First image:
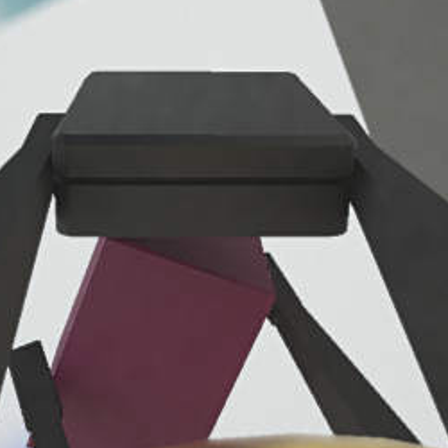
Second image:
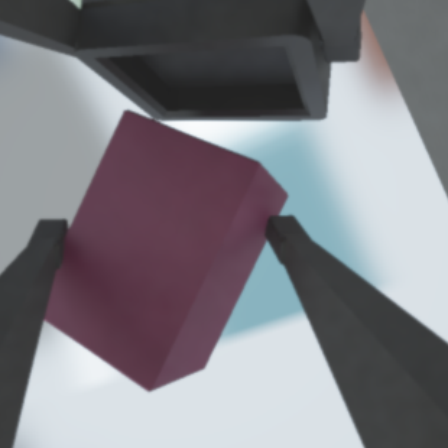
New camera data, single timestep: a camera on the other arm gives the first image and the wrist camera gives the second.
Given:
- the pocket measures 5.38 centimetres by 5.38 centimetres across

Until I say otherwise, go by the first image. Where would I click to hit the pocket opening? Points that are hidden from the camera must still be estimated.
(196, 179)
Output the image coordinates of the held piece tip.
(192, 225)
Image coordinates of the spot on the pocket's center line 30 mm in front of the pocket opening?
(194, 273)
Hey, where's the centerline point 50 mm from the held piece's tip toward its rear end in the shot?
(136, 356)
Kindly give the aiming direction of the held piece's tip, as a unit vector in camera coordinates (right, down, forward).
[0.36, -0.90, -0.25]
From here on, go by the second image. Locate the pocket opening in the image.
(212, 89)
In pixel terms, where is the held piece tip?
(213, 153)
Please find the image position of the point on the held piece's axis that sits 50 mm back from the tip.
(151, 282)
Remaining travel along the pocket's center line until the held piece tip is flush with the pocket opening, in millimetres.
19.2 mm
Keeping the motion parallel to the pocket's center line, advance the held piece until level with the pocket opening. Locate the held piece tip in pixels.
(218, 99)
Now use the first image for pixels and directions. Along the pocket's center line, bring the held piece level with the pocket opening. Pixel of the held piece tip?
(193, 166)
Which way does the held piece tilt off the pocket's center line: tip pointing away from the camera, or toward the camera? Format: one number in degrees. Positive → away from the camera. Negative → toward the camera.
1
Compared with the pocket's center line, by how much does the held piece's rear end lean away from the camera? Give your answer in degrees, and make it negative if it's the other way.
-1
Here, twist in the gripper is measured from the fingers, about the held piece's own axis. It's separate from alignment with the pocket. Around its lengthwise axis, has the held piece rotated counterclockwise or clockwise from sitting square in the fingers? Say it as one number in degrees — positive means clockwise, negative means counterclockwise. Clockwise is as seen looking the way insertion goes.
-29
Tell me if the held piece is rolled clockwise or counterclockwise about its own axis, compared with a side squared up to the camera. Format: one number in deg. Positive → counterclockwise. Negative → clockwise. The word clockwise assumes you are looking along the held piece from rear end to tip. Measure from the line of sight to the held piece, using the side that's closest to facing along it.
-11
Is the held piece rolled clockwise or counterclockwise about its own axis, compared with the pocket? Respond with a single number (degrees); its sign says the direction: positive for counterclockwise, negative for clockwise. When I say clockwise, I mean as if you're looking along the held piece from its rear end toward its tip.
2
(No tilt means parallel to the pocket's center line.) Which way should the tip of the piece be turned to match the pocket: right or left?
Left
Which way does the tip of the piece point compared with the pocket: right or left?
Right
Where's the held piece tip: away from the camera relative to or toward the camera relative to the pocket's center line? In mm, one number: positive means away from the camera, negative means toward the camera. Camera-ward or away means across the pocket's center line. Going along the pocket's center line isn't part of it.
9.8
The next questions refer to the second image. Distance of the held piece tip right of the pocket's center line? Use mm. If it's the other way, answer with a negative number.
2.6
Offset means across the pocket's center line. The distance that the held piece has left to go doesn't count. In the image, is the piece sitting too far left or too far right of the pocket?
Right
